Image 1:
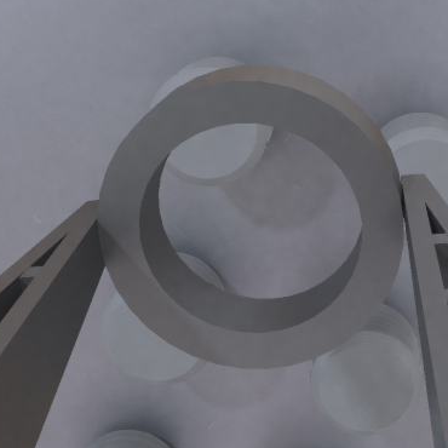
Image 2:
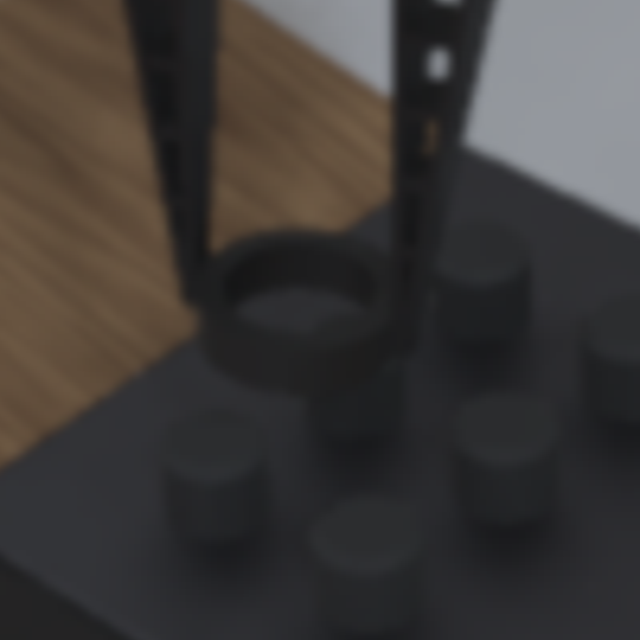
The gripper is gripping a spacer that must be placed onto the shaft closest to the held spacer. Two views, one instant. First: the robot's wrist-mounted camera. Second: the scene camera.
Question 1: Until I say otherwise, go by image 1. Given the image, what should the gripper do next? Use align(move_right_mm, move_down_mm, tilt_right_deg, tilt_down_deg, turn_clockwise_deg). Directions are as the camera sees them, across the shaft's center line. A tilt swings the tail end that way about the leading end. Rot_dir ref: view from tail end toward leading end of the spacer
align(-14.4, -2.6, 2, -3, 0)
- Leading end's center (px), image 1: (261, 204)
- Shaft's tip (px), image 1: (206, 129)
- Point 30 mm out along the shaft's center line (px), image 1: (177, 166)
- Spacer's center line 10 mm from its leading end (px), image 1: (252, 228)
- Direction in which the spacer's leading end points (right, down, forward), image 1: [0.01, -0.29, 0.96]
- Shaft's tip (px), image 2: (366, 527)
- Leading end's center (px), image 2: (299, 333)
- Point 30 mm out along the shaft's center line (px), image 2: (361, 412)
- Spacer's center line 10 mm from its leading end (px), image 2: (299, 291)
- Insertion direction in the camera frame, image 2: [0.05, 0.81, 0.58]
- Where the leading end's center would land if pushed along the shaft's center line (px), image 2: (309, 500)
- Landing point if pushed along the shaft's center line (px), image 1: (283, 142)

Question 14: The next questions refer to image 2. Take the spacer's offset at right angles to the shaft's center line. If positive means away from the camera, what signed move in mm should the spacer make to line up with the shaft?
-9.2 mm

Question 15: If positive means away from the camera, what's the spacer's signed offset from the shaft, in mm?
+9.2 mm

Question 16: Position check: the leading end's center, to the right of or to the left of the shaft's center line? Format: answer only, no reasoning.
Left

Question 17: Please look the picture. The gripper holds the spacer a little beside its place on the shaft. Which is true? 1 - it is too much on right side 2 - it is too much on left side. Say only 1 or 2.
2
